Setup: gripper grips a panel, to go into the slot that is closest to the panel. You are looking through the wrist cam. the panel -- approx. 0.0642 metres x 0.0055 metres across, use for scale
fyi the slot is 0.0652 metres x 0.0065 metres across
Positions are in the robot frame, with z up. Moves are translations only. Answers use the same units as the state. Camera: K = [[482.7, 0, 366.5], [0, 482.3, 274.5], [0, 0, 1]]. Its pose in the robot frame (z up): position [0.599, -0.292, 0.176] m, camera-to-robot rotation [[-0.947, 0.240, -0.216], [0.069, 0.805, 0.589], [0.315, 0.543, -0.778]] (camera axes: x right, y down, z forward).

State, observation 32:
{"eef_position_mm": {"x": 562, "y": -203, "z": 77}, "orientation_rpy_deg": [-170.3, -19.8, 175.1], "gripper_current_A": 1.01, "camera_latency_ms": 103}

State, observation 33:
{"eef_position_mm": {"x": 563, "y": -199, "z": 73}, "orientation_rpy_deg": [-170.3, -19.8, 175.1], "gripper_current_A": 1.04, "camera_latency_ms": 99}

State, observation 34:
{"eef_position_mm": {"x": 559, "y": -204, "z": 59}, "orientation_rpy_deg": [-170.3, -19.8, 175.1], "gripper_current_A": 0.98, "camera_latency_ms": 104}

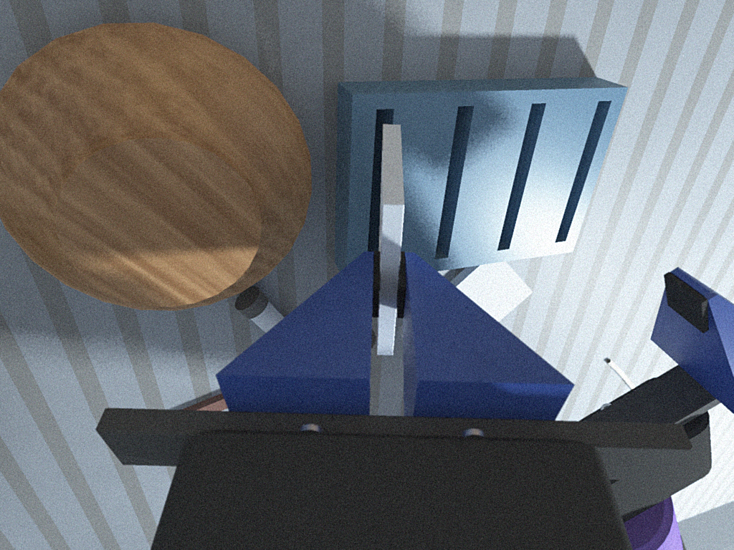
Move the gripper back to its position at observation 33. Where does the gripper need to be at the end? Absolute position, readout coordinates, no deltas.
{"x": 563, "y": -199, "z": 73}
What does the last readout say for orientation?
[-170.3, -19.8, 175.1]
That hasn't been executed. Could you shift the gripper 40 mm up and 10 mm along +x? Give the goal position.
{"x": 569, "y": -204, "z": 99}
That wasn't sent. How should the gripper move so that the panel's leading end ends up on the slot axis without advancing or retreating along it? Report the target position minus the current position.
{"x": 0, "y": 0, "z": 0}
